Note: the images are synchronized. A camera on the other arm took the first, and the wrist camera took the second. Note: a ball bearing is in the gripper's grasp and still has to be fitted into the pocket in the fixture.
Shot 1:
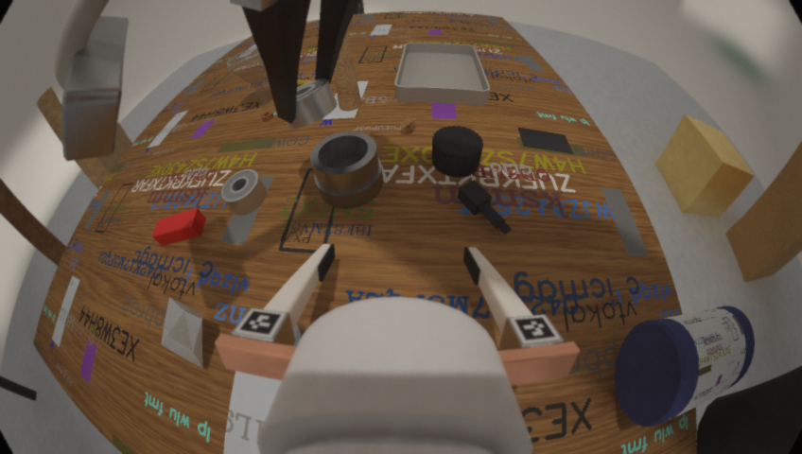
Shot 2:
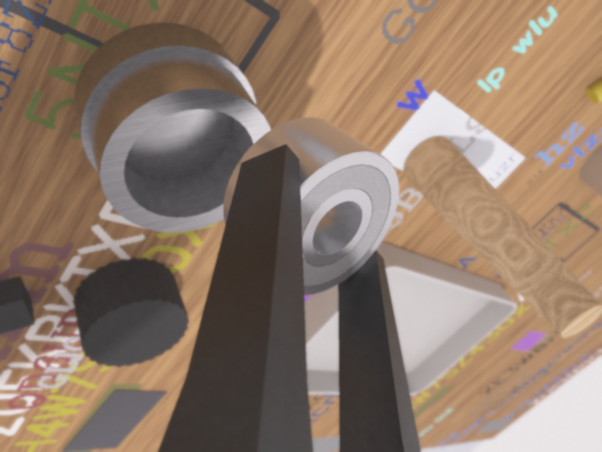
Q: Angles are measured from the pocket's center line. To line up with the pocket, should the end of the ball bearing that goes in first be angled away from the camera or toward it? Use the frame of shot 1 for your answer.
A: away
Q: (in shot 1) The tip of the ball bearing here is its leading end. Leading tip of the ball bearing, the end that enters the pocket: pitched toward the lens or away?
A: Toward the lens
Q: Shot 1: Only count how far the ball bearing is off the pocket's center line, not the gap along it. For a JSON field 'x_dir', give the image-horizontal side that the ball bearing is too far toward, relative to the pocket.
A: left
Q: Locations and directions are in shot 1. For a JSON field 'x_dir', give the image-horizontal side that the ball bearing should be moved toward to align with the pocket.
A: right
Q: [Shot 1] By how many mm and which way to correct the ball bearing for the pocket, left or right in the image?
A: 14.2 mm right
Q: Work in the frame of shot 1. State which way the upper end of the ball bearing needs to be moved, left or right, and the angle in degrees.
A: Right, 9 degrees
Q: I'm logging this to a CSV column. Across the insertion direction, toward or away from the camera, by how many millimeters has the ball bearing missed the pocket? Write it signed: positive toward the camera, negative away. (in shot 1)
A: -14.7
